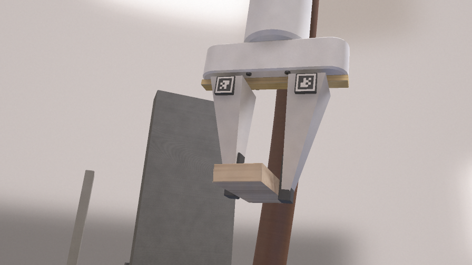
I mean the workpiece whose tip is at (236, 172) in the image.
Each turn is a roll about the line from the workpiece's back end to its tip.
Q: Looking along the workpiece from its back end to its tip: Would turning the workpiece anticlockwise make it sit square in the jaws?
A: yes

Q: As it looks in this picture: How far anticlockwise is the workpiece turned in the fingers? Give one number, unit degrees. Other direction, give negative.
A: 4

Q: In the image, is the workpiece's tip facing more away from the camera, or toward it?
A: toward

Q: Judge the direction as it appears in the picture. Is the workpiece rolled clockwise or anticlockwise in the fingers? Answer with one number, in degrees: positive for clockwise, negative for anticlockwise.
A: -4
